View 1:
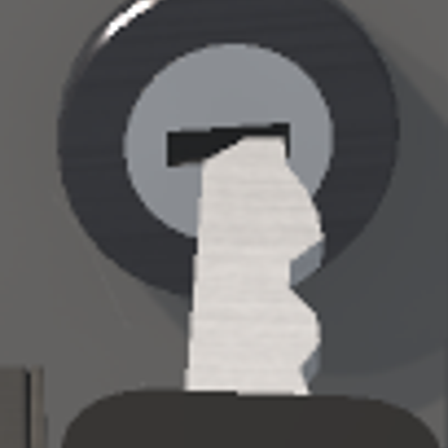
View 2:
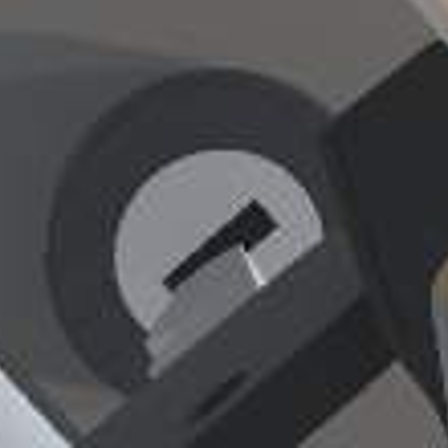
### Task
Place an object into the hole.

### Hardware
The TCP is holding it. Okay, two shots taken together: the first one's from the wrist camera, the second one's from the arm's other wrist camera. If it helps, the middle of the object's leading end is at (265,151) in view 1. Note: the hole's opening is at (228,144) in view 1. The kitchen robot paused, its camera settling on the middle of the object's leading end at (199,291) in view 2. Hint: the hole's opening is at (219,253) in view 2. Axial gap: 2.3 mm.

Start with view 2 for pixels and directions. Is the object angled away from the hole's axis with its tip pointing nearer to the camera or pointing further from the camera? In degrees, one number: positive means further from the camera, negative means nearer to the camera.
15

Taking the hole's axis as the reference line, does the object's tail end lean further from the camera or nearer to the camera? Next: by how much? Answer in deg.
nearer, 15 deg
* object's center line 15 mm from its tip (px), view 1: (258,288)
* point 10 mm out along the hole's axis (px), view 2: (238,315)

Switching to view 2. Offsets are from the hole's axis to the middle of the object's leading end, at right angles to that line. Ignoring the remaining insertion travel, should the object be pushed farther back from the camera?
No.

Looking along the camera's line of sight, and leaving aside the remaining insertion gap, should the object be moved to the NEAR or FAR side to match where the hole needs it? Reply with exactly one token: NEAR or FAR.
NEAR

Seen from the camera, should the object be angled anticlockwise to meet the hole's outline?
Yes

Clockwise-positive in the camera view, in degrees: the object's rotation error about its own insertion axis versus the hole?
3°
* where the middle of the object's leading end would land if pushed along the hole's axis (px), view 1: (262,140)

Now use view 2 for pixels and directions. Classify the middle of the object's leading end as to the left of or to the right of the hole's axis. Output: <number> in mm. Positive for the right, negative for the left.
-2.0
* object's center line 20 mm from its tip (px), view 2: (212,341)
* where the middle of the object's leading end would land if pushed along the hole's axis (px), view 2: (195,277)
